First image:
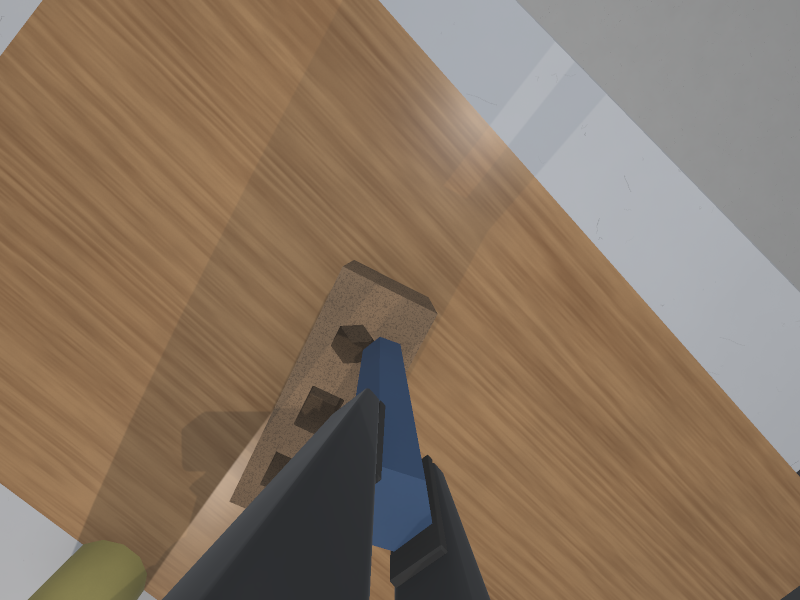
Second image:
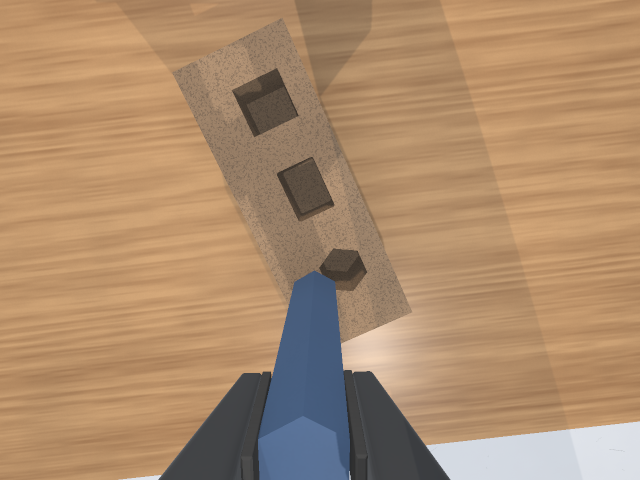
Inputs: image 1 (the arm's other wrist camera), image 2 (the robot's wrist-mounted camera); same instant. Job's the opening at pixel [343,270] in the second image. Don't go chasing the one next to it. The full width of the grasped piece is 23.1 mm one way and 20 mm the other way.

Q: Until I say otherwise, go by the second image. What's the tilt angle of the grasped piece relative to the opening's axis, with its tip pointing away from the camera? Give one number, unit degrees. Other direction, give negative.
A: -2
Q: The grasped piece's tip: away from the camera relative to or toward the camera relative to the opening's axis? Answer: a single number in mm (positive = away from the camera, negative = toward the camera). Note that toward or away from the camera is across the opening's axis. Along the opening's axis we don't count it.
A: +8
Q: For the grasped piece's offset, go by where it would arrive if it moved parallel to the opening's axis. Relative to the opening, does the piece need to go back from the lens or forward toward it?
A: Forward toward the lens, 8 mm.
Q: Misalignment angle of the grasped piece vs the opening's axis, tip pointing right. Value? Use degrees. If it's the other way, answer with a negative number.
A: +1
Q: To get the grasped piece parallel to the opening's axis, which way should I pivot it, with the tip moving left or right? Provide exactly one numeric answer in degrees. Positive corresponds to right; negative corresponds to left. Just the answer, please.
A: -1
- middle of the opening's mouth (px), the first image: (353, 344)
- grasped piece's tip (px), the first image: (383, 357)
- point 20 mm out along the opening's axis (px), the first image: (348, 356)
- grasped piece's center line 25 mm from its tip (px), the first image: (383, 374)
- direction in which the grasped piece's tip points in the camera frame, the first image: [-0.05, -0.17, 0.98]
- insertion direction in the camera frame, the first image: [-0.01, -0.17, 0.98]
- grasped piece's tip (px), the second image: (314, 292)
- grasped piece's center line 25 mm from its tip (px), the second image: (313, 312)
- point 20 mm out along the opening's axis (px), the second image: (346, 280)
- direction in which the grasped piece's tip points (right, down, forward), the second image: [0.01, -0.21, 0.98]
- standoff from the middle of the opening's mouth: 7 mm
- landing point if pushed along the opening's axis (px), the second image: (314, 288)
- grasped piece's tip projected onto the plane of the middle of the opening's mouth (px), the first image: (383, 353)
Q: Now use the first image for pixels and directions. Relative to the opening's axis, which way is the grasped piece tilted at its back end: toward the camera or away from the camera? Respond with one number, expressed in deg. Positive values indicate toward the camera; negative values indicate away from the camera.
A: +1
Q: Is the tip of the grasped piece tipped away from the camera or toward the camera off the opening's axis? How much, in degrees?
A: away, 1 degree
